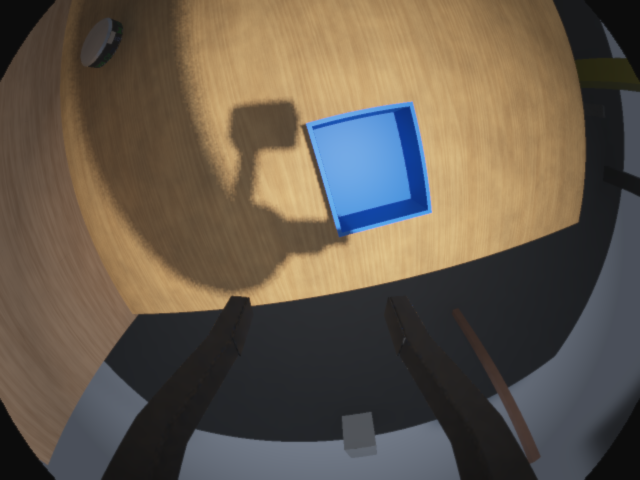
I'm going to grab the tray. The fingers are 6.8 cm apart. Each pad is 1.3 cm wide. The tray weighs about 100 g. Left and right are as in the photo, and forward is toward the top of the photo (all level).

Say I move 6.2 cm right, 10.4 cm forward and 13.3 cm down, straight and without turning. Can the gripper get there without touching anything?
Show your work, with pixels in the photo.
Path of the gripper's tip: (318, 308) to (383, 117)
Height above the table: 16.7 cm to 3.4 cm
After 15.8 cm, a finger hits the tray at (415, 126).
Answer: No.
